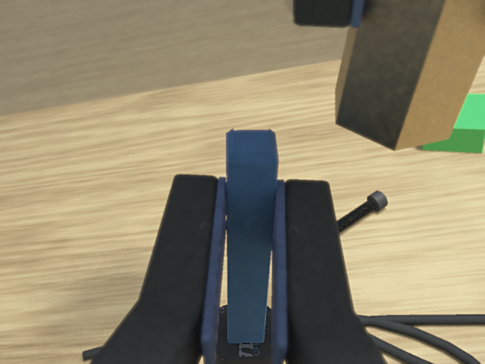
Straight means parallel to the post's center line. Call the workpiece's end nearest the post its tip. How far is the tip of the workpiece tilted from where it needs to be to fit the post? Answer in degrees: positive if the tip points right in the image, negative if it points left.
-3°
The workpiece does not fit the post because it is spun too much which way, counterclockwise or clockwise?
clockwise
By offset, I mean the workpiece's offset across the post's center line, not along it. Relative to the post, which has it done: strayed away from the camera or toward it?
away
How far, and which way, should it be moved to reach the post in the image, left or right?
24.2 mm left
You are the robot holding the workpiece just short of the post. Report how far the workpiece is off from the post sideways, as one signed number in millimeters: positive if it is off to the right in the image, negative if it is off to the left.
+24.2 mm
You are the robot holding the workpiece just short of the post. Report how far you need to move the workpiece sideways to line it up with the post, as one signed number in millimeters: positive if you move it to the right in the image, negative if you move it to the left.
-24.2 mm
